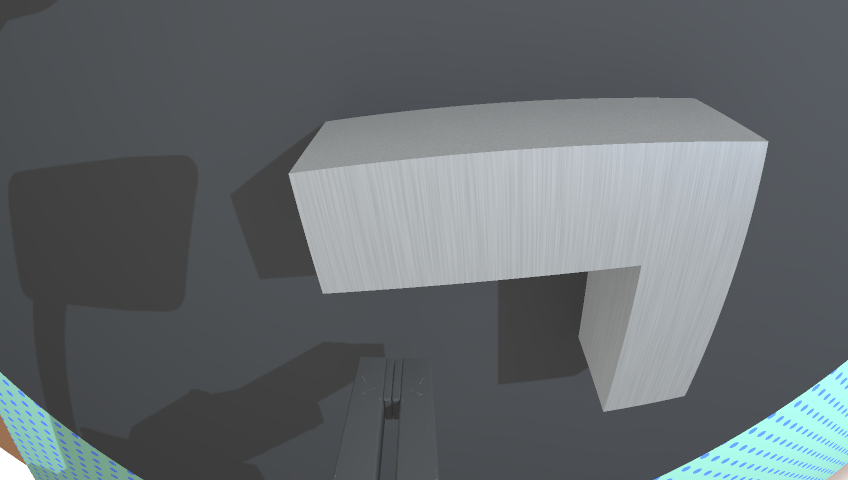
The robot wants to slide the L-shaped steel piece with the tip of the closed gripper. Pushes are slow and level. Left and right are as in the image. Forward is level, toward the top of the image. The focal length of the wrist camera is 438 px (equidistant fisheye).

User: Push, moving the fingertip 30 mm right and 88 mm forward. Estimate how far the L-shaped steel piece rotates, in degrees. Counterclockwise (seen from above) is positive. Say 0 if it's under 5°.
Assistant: -48
